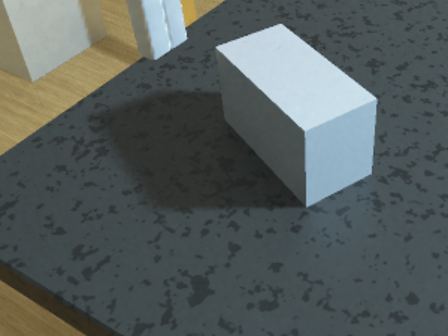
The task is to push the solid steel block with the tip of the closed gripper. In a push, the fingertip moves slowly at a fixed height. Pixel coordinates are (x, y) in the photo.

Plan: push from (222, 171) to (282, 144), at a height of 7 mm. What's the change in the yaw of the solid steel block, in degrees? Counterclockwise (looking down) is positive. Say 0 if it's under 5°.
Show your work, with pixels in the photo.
In the photo, it goes mostly right.
The center of mass is at (293, 110). Projected to the push's height, it's at (294, 137).
The push's line passes through the center of mass.
Pushing right, through the center of mass, slides it with almost no turn.
Answer: 0
